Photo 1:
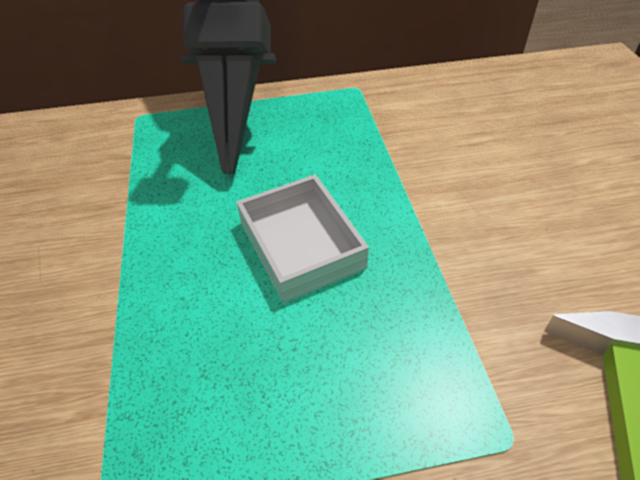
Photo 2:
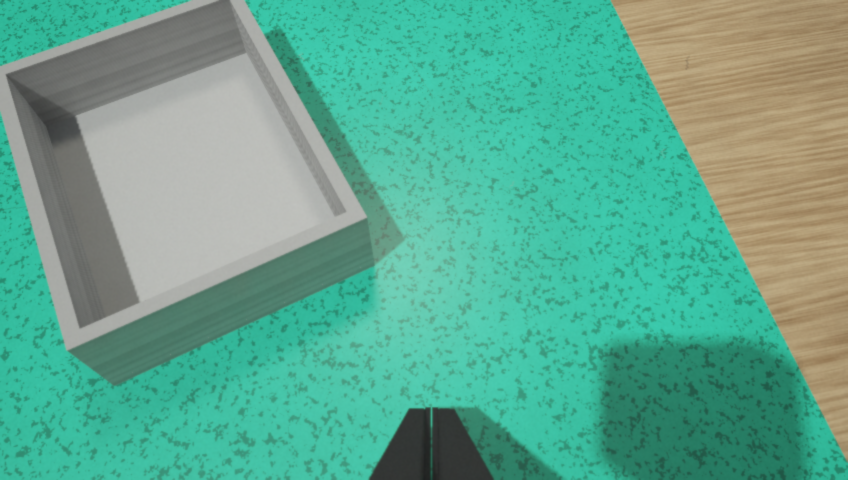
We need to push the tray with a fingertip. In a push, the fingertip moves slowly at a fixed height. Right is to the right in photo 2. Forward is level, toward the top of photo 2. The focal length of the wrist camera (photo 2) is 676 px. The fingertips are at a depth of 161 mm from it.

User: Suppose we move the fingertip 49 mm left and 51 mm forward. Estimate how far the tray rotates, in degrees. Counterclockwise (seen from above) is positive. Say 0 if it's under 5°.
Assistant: 0
